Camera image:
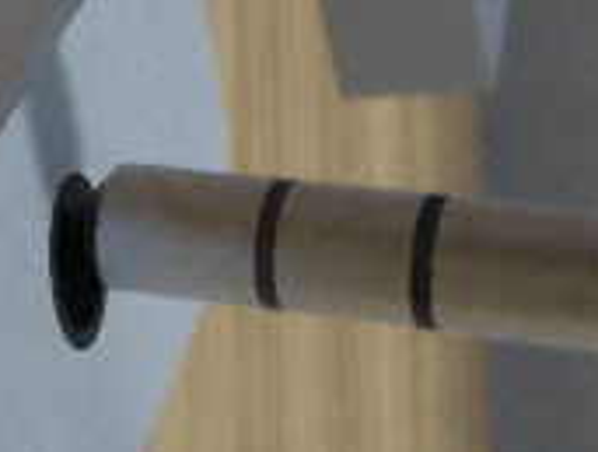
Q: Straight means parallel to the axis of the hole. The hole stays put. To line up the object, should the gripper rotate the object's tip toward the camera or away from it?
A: Rotate the tip 3° toward the camera.
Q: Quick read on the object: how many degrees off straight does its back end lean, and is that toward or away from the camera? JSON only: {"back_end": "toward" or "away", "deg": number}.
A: {"back_end": "toward", "deg": 3}
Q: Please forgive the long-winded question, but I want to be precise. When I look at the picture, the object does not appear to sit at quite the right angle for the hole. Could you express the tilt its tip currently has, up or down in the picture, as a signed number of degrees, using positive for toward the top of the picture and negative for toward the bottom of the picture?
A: +8°
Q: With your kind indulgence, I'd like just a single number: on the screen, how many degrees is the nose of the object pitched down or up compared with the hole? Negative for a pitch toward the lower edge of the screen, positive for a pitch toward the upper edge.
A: +8°
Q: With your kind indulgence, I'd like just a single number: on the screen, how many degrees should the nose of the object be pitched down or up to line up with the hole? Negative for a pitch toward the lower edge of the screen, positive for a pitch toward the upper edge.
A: -8°
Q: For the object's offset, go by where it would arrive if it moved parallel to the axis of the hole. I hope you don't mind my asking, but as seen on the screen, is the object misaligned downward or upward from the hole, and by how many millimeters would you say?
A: Upward, 1.8 mm
